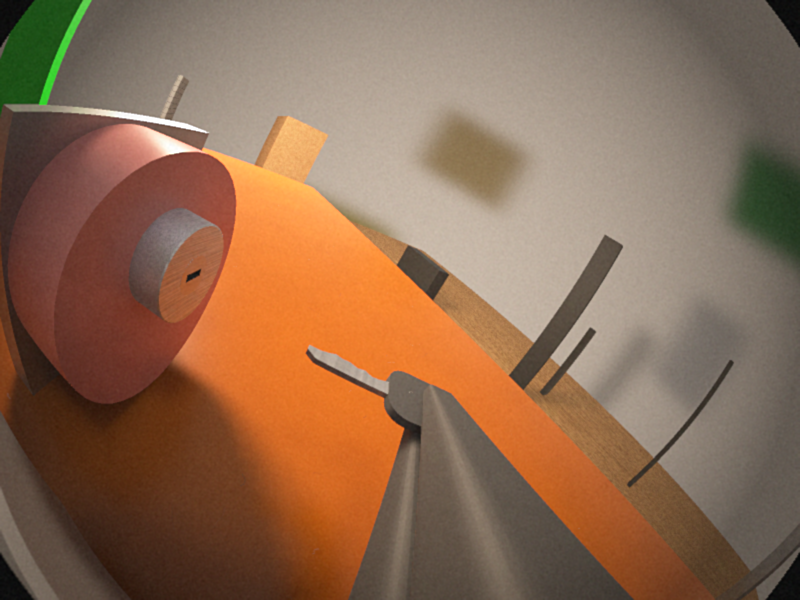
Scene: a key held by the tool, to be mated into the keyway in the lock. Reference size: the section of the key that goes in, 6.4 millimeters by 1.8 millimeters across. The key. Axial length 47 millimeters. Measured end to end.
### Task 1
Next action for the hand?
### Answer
Move the key 2.3 mm up in the image and 1.7 mm closer to the camera. Then guide it straight in.
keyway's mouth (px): [193, 275]
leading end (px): [307, 349]
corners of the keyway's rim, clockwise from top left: [187, 275], [201, 268], [199, 275], [185, 283]
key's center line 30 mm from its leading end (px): [402, 396]
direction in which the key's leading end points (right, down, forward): [-0.86, -0.48, -0.18]
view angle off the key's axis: 89.3°
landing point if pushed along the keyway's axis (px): [191, 283]
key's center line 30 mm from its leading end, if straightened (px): [404, 394]
